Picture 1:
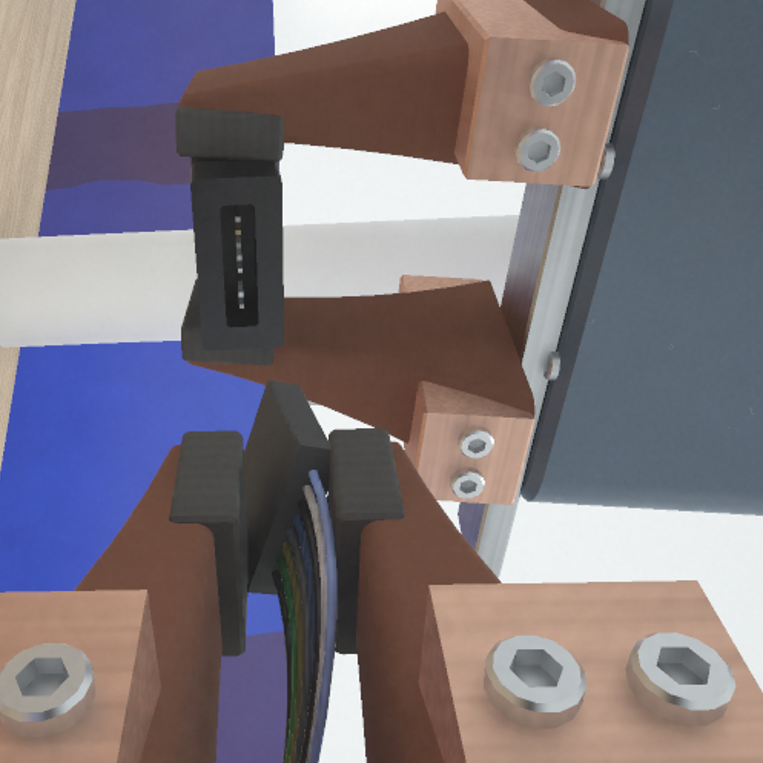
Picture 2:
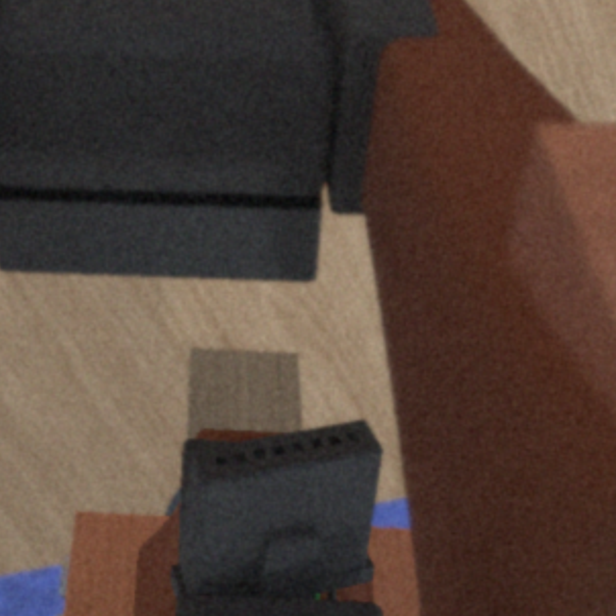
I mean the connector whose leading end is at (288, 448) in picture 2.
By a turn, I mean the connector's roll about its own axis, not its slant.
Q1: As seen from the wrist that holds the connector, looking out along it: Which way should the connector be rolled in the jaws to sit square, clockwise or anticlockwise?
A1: anticlockwise
